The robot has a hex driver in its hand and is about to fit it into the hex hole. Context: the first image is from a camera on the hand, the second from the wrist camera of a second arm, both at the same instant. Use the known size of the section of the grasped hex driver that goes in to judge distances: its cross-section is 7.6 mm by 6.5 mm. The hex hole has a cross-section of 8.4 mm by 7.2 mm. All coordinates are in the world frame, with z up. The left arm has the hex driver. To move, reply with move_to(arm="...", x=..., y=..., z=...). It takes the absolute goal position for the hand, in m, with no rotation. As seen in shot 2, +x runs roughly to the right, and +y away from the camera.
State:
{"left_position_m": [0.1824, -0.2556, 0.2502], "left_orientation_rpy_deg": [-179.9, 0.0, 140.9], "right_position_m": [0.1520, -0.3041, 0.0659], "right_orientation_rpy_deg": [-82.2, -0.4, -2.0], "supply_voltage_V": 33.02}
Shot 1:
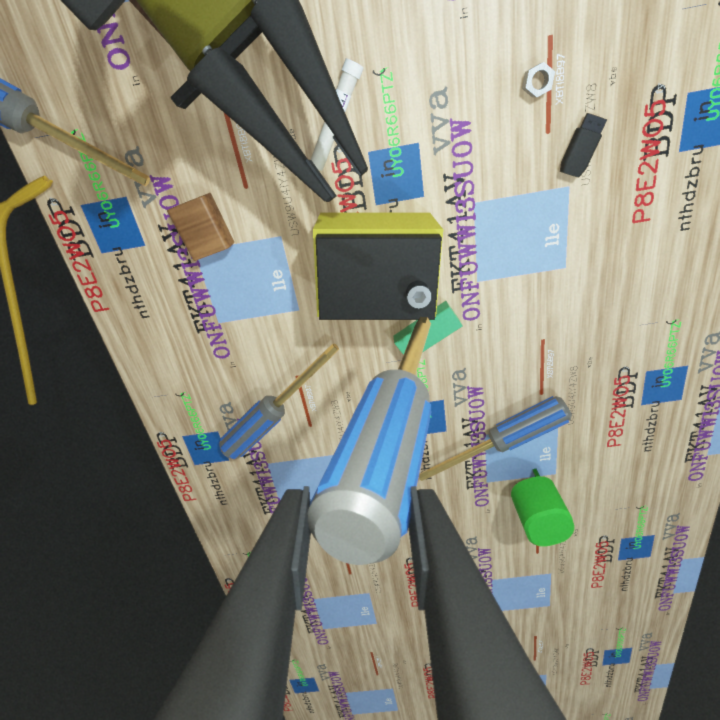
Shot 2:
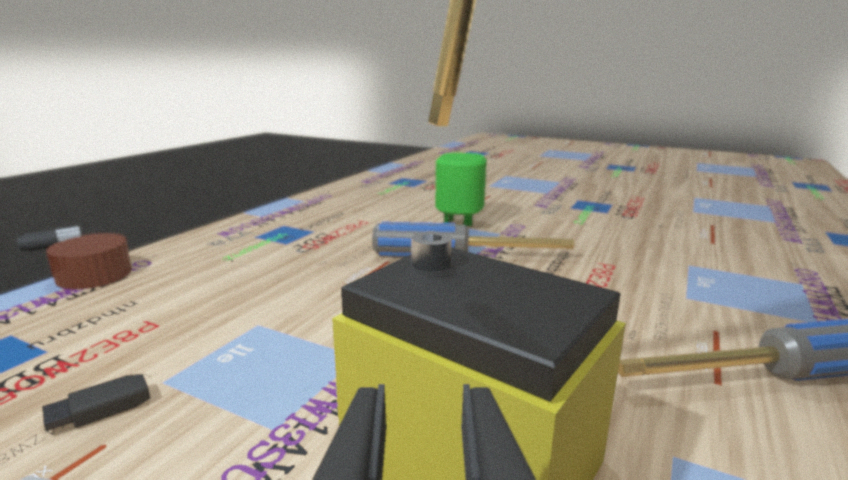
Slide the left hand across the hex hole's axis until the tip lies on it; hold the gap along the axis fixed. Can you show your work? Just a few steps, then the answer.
Now at [0.1824, -0.2556, 0.2502]
Move by [-0.0016, 0.0020, 0.0000]
x: 0.1824 - 0.0016 = 0.1808
y: -0.2556 + 0.0020 = -0.2536
z: 0.2502 + 0.0000 = 0.2502
Answer: move_to(arm="left", x=0.1808, y=-0.2536, z=0.2502)
